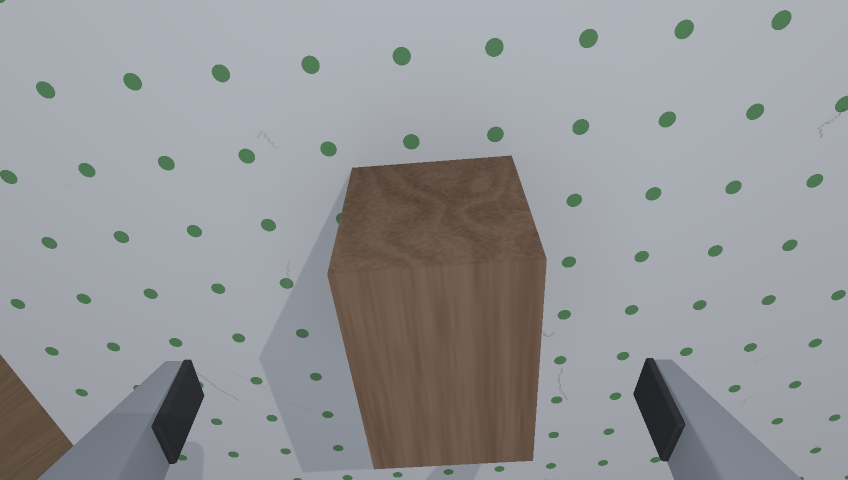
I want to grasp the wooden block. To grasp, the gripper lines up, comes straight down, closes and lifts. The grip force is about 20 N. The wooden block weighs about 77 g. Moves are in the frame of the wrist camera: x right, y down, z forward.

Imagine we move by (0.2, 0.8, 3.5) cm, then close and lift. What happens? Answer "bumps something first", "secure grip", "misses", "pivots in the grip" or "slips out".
secure grip
